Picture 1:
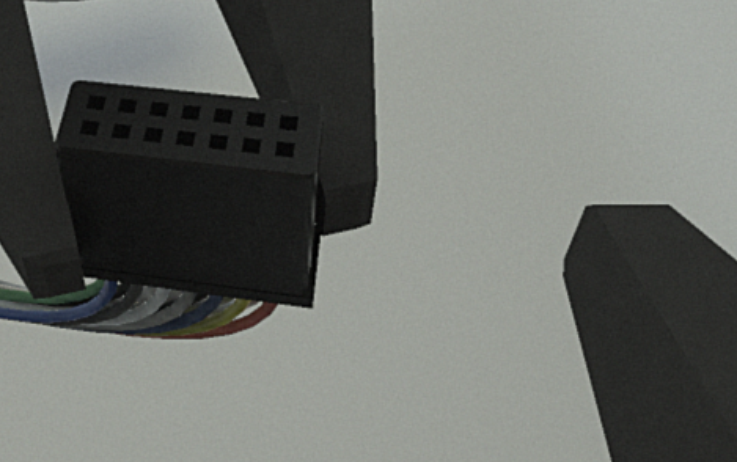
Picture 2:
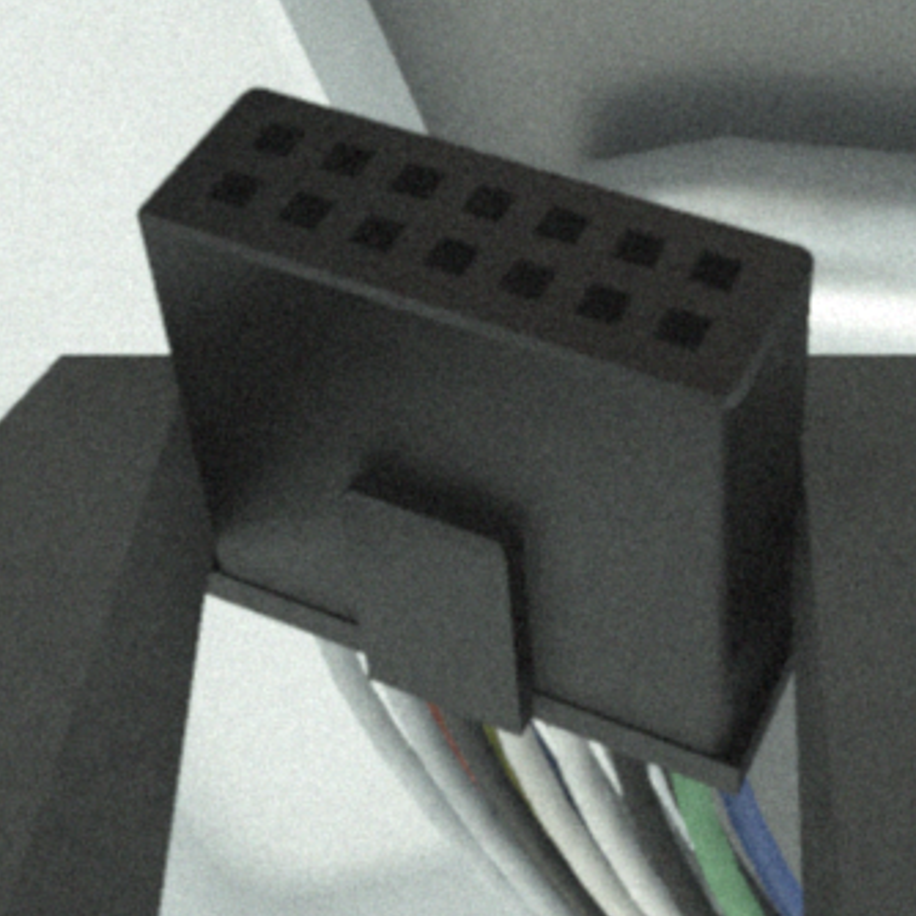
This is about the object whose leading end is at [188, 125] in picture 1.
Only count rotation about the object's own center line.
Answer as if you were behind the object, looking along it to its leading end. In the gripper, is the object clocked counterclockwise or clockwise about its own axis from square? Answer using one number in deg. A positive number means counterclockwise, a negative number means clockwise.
23
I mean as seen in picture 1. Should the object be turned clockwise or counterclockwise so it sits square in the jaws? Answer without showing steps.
counterclockwise
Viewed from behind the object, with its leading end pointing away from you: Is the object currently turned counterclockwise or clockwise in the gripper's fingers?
counterclockwise
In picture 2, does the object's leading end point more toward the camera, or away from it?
toward
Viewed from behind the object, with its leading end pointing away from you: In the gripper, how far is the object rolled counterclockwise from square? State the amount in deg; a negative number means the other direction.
23
